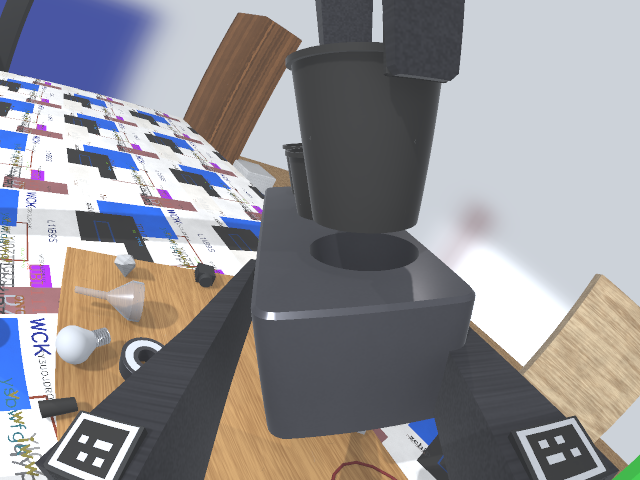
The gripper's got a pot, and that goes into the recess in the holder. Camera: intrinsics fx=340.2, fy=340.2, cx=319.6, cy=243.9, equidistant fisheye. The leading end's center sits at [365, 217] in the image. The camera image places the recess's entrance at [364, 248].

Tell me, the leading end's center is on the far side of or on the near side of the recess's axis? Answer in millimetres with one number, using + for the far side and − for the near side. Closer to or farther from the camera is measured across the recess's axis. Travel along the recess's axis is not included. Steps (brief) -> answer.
Leading end at [365, 217], recess at [364, 248]
Gap along the axis ≈ 11.6 mm
Pushed straight in, it lands at [363, 251]
Its miss has a component of 3.5 px to the near side
Scale that way ≈ 1.08 px/mm
Offset = 3.5 / 1.08 = 3.2 mm
So: -3.2
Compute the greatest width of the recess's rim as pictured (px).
110
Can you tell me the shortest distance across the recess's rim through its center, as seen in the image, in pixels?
39
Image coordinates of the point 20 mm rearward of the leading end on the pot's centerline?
[366, 153]
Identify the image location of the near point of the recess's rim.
[363, 271]
